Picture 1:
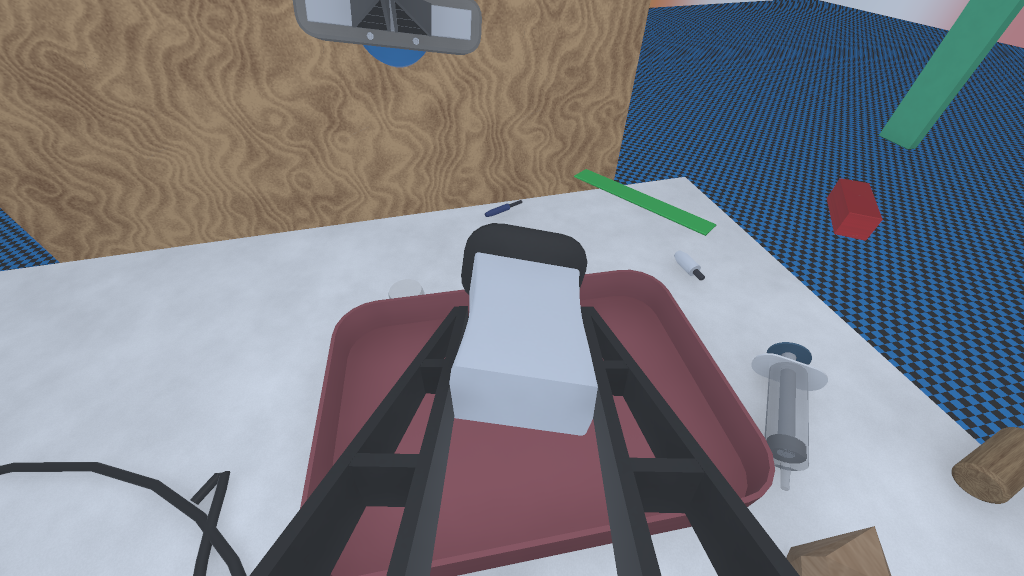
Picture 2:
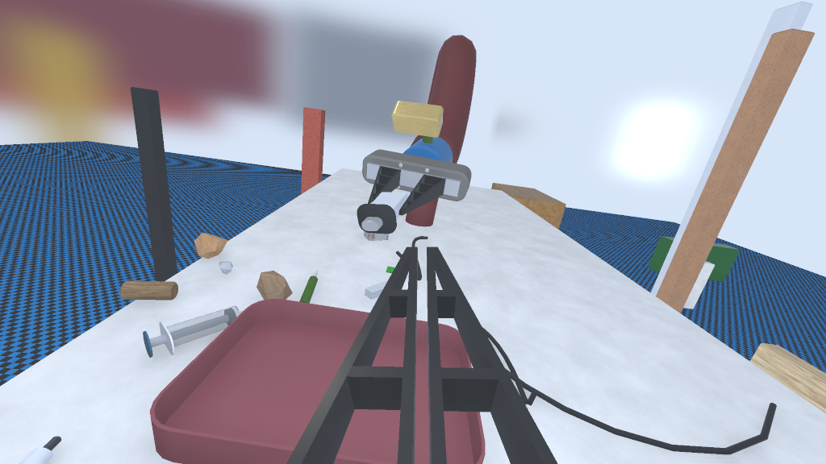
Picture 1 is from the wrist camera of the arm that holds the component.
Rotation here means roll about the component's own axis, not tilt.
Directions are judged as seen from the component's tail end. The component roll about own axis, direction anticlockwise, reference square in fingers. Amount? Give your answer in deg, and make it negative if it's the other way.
-11.2
